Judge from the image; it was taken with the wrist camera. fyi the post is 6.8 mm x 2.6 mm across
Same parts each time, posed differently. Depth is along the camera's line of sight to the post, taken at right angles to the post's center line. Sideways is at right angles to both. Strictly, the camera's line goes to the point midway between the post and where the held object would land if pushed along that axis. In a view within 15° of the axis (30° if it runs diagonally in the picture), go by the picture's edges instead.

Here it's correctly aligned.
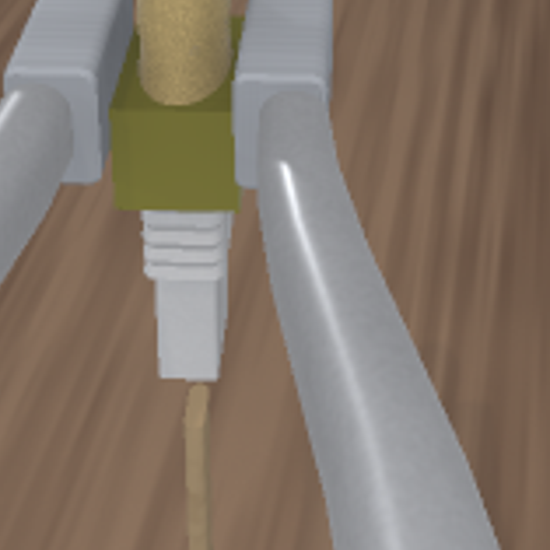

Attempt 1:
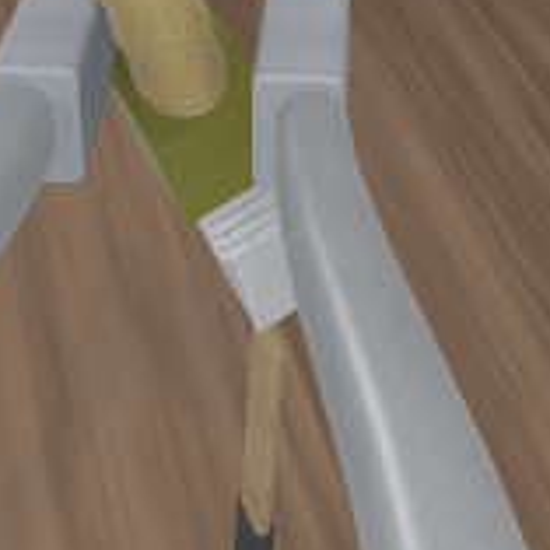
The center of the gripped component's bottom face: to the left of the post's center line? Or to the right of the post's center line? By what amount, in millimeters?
Left, 1 mm

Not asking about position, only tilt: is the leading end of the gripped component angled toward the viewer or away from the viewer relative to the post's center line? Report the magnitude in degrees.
Away, 6 degrees

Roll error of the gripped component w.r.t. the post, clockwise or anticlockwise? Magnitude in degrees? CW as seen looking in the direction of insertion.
Anticlockwise, 1 degree

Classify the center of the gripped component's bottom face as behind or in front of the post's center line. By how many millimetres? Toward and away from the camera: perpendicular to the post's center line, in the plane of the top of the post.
In front, 1 mm

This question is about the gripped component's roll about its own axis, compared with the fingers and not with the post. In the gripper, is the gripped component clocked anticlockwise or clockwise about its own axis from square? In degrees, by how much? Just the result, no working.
Anticlockwise, 31 degrees

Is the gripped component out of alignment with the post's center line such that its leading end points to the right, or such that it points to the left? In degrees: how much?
Right, 16 degrees

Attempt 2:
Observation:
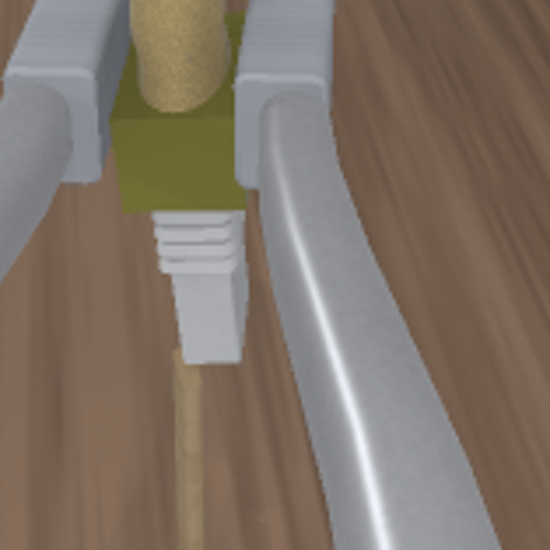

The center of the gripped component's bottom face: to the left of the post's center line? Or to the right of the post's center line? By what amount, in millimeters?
Right, 4 mm

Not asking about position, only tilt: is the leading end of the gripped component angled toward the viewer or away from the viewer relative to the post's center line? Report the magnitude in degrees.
Away, 2 degrees

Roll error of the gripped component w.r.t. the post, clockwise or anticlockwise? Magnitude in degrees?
Clockwise, 22 degrees

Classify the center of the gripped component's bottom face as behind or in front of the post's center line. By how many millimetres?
Behind, 2 mm

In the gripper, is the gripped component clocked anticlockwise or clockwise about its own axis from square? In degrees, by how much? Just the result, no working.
0 degrees

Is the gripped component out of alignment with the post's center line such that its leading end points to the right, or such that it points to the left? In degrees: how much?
Right, 5 degrees

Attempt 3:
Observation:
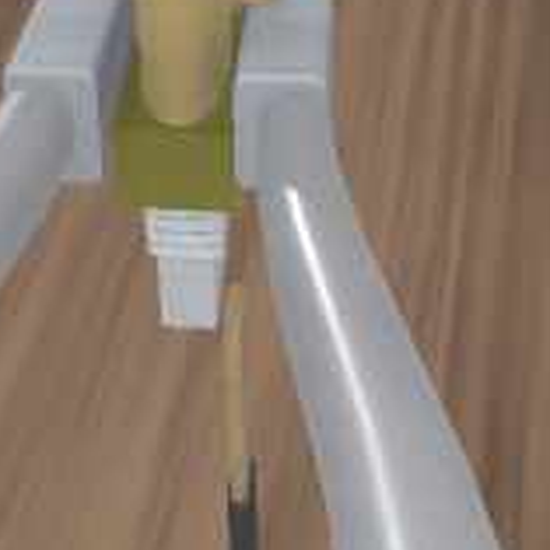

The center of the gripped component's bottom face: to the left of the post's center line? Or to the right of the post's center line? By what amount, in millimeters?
Left, 5 mm

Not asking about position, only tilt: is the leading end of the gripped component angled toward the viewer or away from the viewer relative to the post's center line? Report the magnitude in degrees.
Away, 5 degrees

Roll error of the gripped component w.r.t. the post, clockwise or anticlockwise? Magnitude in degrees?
0 degrees

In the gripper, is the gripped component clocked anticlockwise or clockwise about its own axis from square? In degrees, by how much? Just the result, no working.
0 degrees

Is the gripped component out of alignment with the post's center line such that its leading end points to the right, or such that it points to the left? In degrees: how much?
Left, 1 degree

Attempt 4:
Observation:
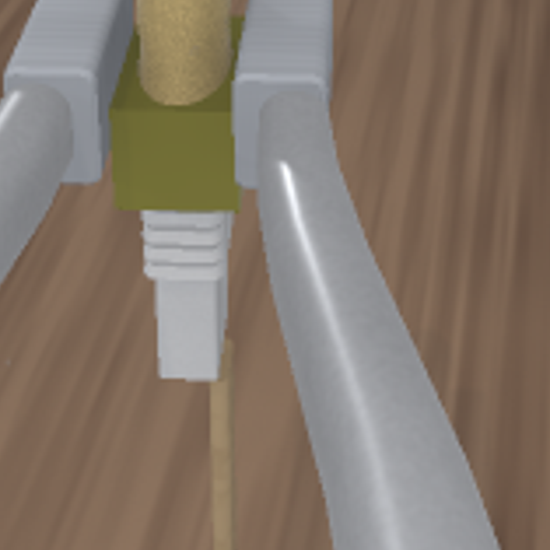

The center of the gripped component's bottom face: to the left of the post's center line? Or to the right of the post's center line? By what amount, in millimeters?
Left, 3 mm

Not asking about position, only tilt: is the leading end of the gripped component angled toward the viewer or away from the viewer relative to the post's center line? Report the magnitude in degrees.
0 degrees

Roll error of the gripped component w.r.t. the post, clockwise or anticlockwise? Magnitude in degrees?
0 degrees

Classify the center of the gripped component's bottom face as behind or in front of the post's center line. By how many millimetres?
0 mm

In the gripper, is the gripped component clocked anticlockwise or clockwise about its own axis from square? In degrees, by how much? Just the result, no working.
0 degrees

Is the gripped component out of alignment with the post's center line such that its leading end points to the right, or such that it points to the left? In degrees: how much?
0 degrees

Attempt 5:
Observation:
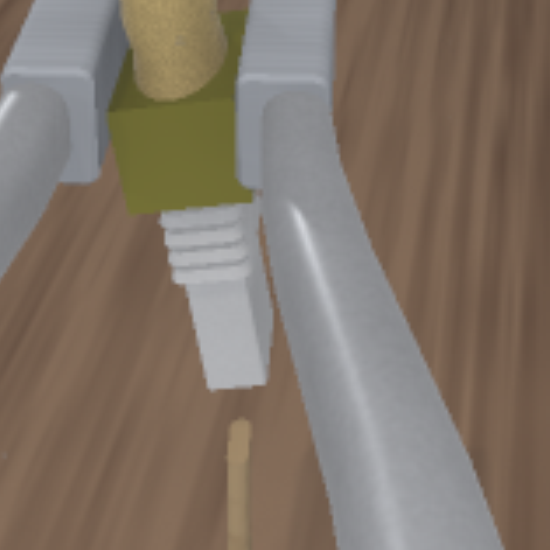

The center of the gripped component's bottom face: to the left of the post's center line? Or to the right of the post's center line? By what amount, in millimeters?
0 mm

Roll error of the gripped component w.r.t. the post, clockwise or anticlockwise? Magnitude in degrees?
Clockwise, 1 degree

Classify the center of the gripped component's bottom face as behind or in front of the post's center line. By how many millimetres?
Behind, 4 mm

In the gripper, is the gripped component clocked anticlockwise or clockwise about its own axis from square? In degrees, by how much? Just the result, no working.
0 degrees

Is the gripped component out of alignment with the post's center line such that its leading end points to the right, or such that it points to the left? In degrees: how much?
Right, 9 degrees

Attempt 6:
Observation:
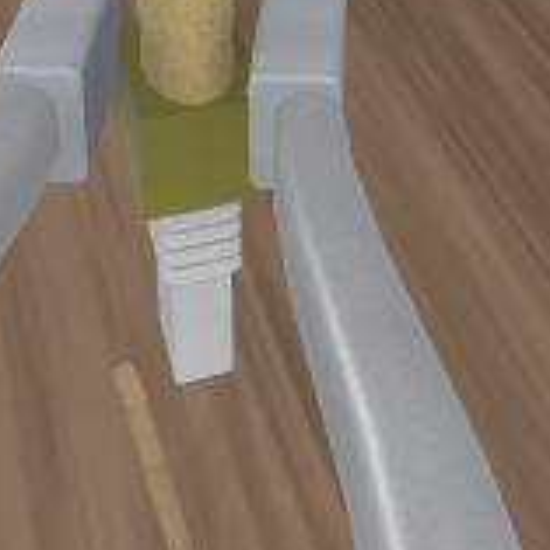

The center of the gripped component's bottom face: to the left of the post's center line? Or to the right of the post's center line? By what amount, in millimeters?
Right, 9 mm

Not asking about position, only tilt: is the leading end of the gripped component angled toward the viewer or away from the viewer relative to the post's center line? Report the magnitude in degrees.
Toward, 2 degrees

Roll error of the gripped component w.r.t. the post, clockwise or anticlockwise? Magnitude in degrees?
Clockwise, 10 degrees

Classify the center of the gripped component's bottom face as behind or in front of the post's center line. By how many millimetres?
Behind, 1 mm

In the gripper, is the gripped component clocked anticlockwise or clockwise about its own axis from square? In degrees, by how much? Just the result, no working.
Anticlockwise, 20 degrees

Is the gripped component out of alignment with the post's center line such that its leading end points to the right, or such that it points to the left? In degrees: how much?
Left, 10 degrees

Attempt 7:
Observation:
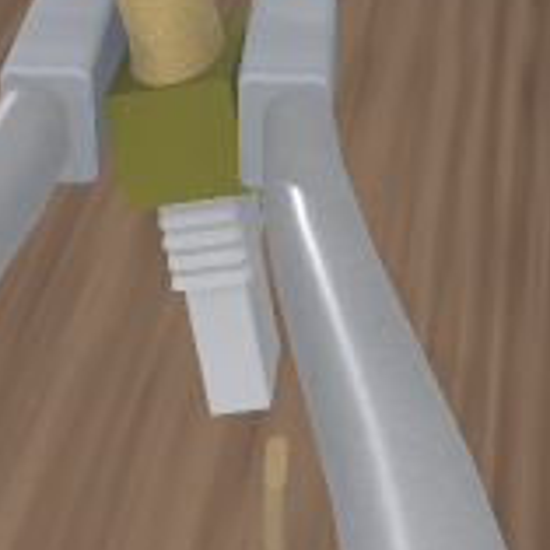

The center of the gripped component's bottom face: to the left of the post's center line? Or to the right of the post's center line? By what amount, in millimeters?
Left, 3 mm

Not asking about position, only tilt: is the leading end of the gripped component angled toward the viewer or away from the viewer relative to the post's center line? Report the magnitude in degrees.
Toward, 14 degrees

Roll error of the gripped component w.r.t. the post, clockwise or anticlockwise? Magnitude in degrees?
0 degrees

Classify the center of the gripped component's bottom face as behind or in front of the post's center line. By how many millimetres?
Behind, 4 mm

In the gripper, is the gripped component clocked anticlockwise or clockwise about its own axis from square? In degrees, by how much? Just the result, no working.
Clockwise, 1 degree

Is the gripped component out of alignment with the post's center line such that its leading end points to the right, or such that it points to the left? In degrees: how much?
Right, 10 degrees
